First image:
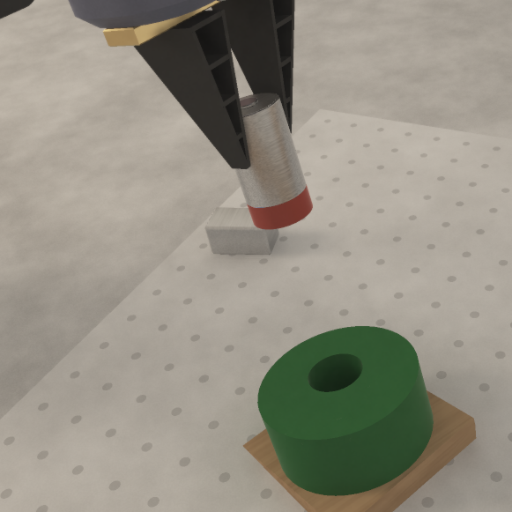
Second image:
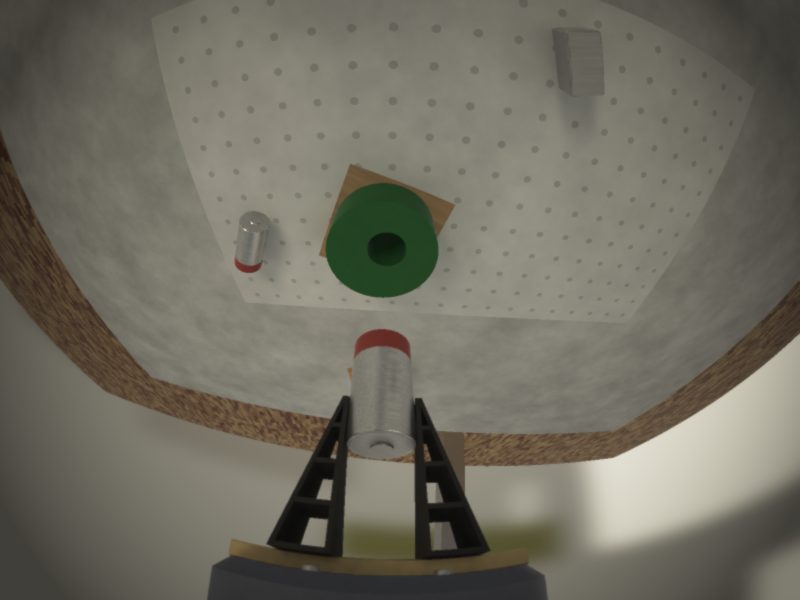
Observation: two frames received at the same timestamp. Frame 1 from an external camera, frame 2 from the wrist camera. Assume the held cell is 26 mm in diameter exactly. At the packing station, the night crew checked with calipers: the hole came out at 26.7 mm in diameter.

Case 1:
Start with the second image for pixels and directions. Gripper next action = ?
It's lined up and straight, so guide it straight in.
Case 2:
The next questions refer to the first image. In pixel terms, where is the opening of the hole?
(335, 372)
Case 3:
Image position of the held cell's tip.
(283, 214)
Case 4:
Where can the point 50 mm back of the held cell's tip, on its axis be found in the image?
(247, 104)
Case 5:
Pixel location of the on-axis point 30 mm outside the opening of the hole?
(318, 321)
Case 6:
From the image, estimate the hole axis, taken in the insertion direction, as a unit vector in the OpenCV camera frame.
[0.22, 0.86, 0.47]
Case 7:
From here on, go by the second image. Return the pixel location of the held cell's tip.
(382, 348)
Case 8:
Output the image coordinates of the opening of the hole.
(386, 249)
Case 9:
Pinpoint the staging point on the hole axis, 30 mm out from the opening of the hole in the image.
(385, 275)
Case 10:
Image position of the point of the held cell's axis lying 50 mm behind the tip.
(381, 446)
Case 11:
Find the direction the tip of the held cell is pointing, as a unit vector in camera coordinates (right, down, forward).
[-0.03, -0.63, 0.78]
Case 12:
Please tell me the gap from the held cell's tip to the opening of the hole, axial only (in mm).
87.4 mm
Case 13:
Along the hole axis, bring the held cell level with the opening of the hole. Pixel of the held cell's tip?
(386, 249)
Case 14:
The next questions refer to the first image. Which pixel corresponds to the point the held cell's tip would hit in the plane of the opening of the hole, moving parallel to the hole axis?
(335, 372)
